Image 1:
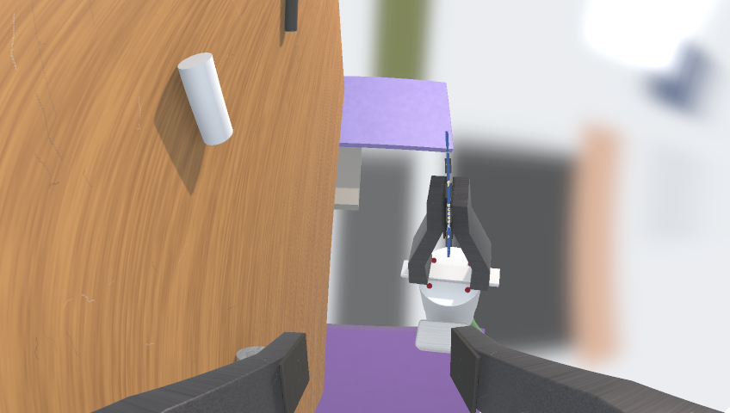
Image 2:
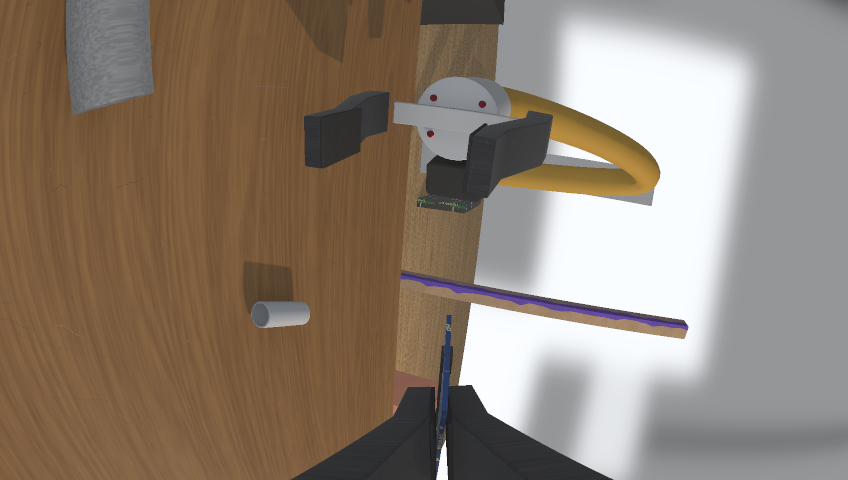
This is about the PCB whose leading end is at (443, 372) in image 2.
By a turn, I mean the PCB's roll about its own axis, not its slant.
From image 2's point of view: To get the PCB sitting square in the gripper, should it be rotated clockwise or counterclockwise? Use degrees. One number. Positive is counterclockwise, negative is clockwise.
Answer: +3.7

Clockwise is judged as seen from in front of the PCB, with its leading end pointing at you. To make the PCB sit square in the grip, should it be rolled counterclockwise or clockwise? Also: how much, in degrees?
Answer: 3.7 deg clockwise

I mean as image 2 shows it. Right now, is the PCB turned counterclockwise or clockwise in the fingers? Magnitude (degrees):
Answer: 3.7 deg clockwise

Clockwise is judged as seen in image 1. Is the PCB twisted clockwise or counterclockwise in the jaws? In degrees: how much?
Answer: 3.7 deg counterclockwise

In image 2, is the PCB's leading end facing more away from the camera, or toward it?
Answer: away

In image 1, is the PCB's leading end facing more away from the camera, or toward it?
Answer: toward
